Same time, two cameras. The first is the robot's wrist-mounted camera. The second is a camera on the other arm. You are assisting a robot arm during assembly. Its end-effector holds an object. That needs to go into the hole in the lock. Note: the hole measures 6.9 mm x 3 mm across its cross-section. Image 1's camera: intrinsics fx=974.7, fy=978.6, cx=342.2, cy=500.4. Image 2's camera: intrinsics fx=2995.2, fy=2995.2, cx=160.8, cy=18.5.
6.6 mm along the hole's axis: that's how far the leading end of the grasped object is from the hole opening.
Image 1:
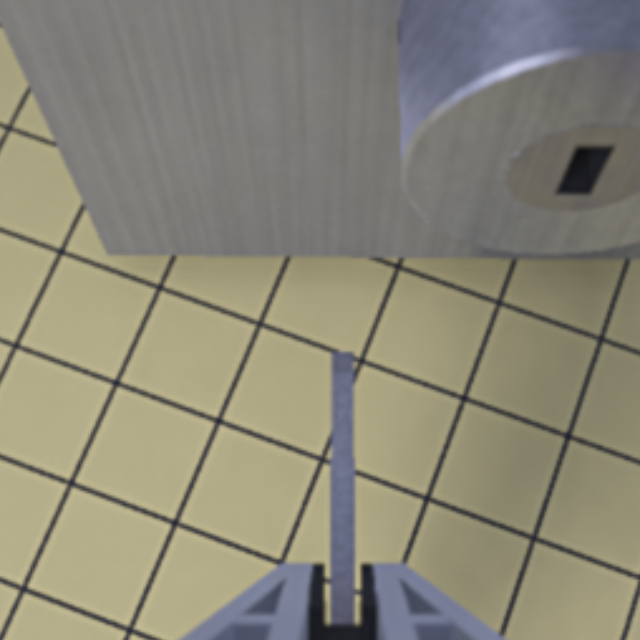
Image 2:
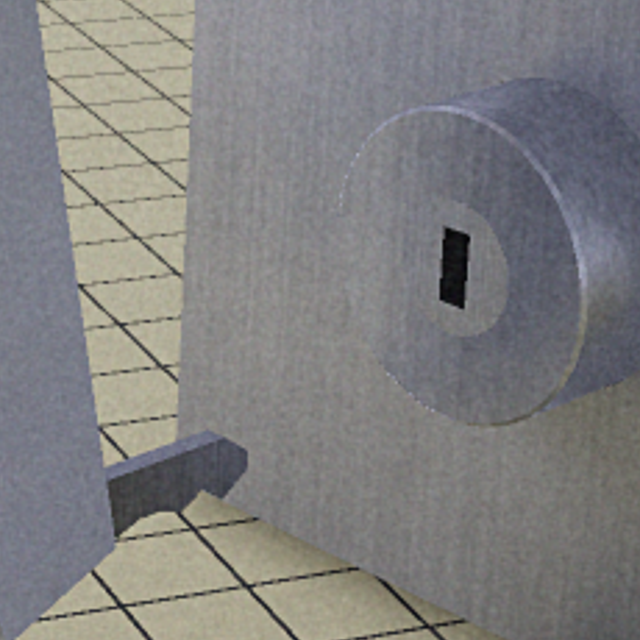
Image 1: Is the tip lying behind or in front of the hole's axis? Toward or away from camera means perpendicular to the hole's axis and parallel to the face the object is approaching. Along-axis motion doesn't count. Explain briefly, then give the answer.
Image 1: tip at [342, 355], hole at [583, 170]
Image 2: tip at [238, 456], hole at [454, 267]
Let g be the gap along the axis, d the offset away from image 1's camera, and s the offset to the right in image 1
s ≈ -21.2 mm
In image 1 it looks 13.9 mm out along the axis: 0.86 g + 0.5 d + 0.08 s = 13.9
In image 2 it looks 9.9 mm across the axis (down is positive): 0.92 d + 0.39 s = 9.9
Solving: g = 6.7 mm, d = 19.7 mm
Final answer: behind

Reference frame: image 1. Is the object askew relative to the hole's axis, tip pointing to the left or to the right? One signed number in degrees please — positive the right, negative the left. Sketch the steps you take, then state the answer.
Tip at [342, 355]
20 mm back along its center line: [342, 557]
If it were straight, that would be at [342, 557]
The difference has a component of 0.0 px to the right
At about 10.62 px/mm, that's 0.0 / 10.62 = 0.0 mm
Its tail end leans asin(0.0 / 20) = 0° that way
Final answer: 0
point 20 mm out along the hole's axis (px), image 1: [598, 418]
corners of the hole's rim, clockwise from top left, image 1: [575, 144], [615, 145], [590, 194], [554, 194]
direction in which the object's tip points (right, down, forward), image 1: [0.00, -0.98, 0.22]
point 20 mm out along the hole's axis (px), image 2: [292, 322]
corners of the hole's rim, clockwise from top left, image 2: [444, 225], [470, 235], [465, 310], [439, 299]
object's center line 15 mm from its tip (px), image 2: [117, 501]
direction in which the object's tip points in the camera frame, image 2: [0.73, -0.17, 0.67]
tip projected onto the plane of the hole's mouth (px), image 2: [289, 437]
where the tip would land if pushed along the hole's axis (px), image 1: [342, 293]
